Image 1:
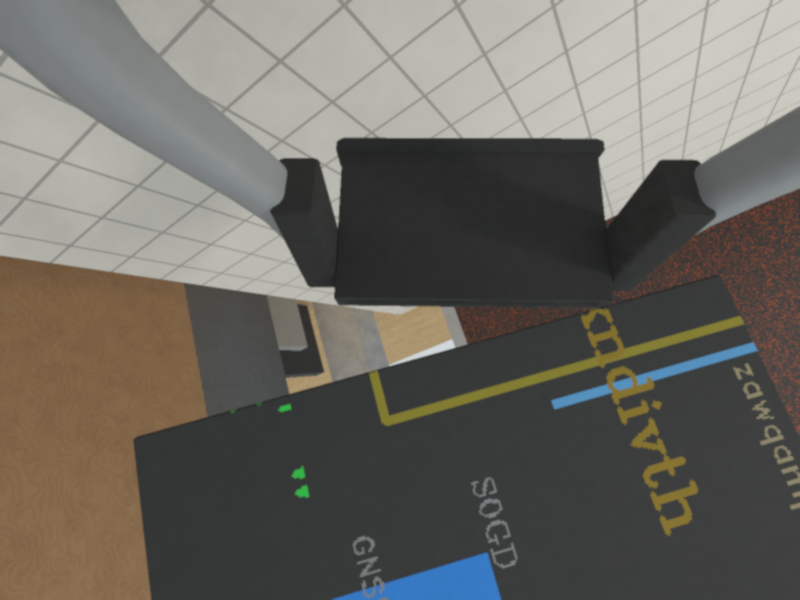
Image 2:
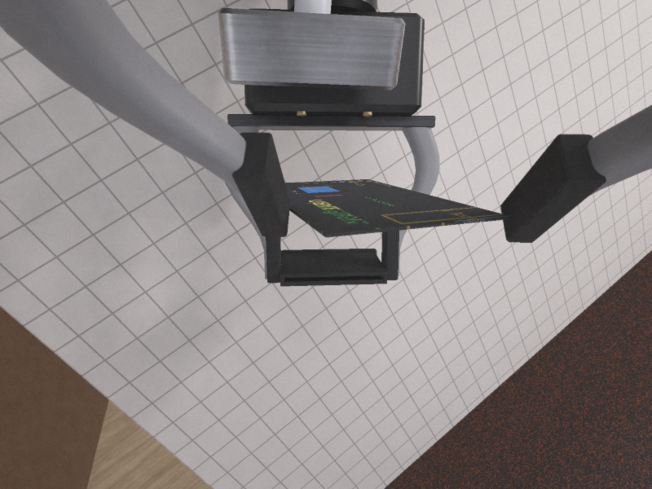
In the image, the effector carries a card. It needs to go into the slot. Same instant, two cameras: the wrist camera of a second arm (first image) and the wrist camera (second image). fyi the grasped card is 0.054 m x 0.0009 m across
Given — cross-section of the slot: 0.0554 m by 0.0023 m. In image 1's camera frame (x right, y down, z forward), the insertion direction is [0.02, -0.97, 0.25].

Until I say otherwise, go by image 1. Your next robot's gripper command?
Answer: Swing the card's tail end 16.3° to the left, pivoting on its tip. Move the card 4.6 mm to the right and 57.5 mm away from the viewer. Then push it straight in.
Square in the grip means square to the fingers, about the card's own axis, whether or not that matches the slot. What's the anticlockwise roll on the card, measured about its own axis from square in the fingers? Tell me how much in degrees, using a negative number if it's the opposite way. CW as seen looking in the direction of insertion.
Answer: 0.1
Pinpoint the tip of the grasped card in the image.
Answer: x=435, y=353
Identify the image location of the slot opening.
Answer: x=470, y=303
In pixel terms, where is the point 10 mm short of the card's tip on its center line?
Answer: x=469, y=468
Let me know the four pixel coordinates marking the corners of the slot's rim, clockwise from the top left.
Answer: x=346, y=300, x=597, y=303, x=593, y=306, x=348, y=303
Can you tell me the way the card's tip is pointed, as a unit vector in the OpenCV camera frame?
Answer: [-0.27, -0.93, 0.25]
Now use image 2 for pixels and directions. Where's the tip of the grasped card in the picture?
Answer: x=315, y=182
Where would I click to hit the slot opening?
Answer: x=334, y=279
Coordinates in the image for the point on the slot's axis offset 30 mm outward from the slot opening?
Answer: x=340, y=303
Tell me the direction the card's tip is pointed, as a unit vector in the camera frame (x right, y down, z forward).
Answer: [-0.35, -0.28, 0.89]
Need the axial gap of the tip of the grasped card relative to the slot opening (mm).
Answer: 18.9 mm
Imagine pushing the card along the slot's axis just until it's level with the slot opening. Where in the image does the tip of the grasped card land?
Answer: x=314, y=177
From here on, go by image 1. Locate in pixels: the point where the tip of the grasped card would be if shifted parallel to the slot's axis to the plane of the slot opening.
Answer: x=435, y=164
